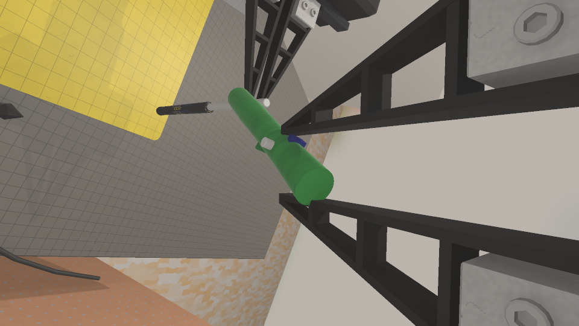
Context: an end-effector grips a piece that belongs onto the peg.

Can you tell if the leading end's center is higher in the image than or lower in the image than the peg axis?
higher
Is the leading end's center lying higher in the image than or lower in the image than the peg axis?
higher
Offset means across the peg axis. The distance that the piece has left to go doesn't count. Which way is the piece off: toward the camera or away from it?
Toward the camera, 23.7 mm.
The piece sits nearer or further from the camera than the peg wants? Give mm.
Nearer, 23.7 mm.
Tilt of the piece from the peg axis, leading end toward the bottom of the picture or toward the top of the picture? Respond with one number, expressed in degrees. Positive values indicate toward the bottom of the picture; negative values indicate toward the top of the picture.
-18
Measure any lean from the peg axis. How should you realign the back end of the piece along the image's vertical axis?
Tilt it up
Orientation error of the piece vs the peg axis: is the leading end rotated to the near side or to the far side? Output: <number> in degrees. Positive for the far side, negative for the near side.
21
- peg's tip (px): (266, 102)
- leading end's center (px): (239, 98)
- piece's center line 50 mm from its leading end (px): (272, 137)
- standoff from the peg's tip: 8.0 mm
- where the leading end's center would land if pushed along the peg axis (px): (230, 99)
